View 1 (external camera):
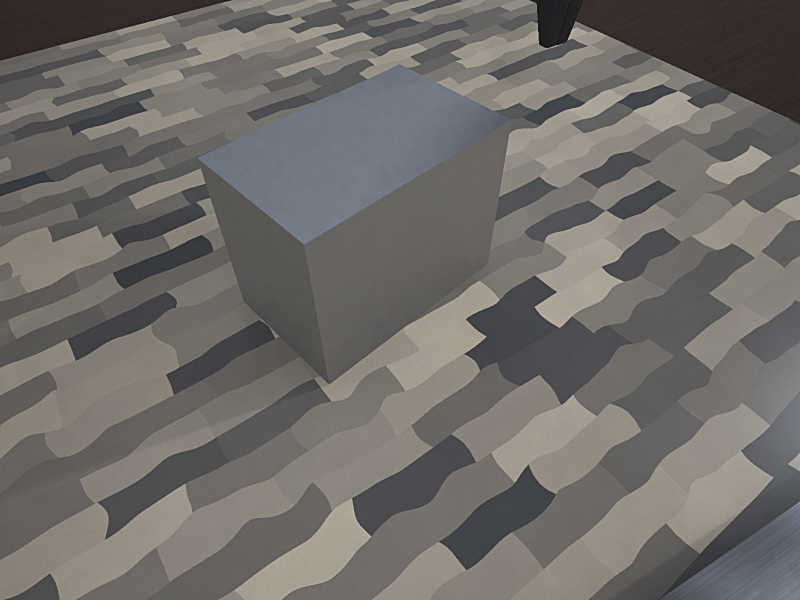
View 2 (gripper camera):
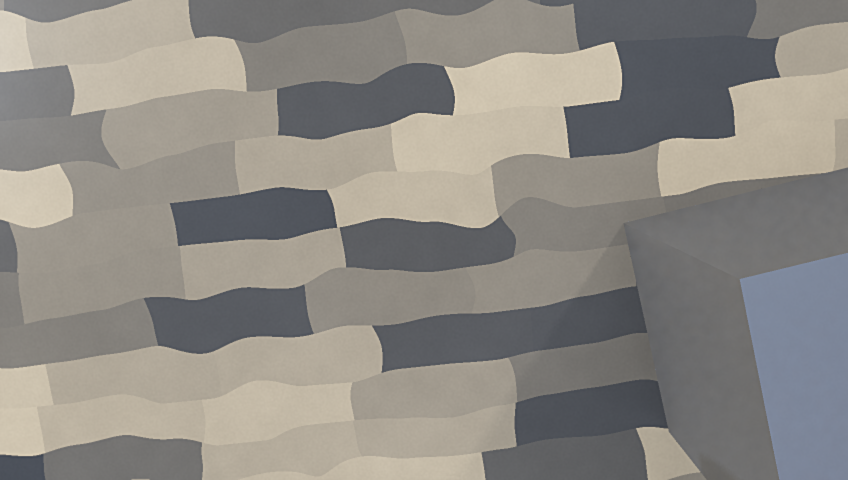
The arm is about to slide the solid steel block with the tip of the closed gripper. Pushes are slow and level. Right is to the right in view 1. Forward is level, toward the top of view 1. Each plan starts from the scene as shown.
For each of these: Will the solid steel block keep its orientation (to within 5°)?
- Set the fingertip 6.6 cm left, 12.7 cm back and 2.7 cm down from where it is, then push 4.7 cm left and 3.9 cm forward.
No.
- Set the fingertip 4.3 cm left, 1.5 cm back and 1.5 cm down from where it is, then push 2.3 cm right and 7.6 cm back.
No.
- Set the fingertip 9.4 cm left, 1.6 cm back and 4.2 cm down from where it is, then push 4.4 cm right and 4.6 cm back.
No.
